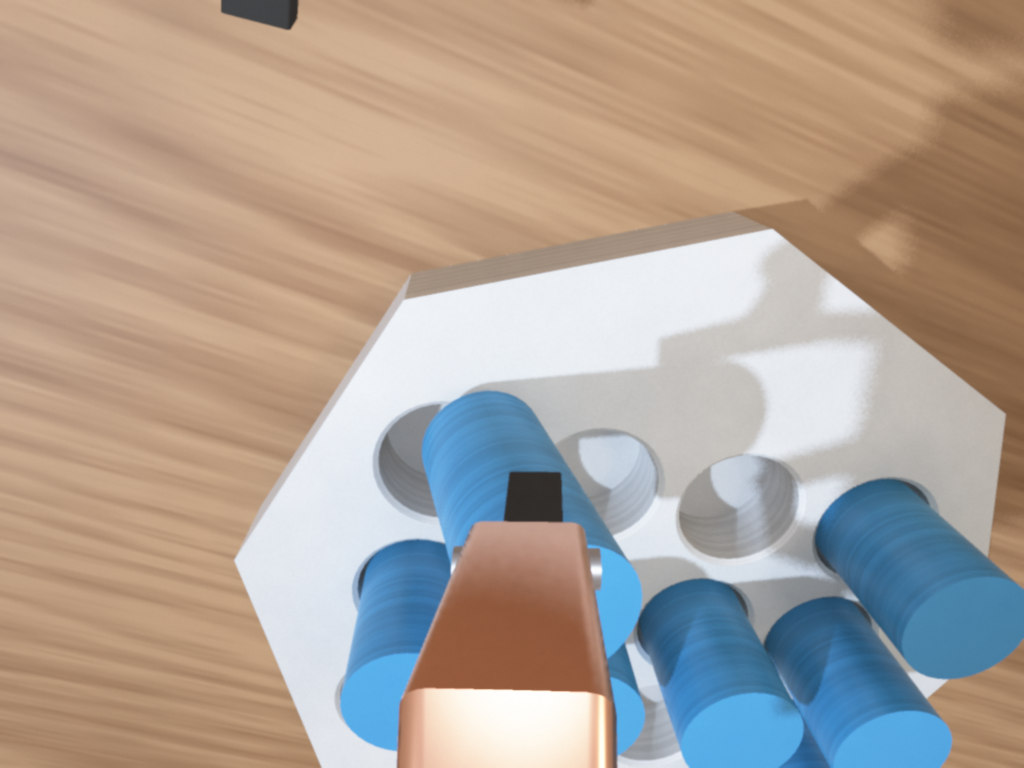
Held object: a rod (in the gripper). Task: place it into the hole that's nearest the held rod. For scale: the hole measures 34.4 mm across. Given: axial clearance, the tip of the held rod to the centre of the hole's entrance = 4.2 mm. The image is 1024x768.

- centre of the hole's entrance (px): (444, 465)
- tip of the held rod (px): (483, 446)
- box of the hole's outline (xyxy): [377, 406, 509, 520]
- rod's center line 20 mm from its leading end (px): (502, 489)
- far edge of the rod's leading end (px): (482, 498)
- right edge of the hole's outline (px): (509, 464)
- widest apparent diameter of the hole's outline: 131 px
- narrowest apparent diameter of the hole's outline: 114 px
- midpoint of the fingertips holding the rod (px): (536, 577)
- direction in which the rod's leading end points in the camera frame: [-0.25, -0.40, 0.88]
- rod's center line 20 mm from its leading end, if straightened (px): (485, 488)
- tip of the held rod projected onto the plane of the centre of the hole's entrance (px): (482, 438)
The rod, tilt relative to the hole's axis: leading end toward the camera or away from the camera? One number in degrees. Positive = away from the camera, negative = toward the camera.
-1
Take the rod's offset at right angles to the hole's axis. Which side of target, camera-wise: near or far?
Near.
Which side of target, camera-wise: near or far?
Near.
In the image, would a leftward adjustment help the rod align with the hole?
Yes
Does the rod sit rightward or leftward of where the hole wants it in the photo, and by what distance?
Rightward, 10.0 mm
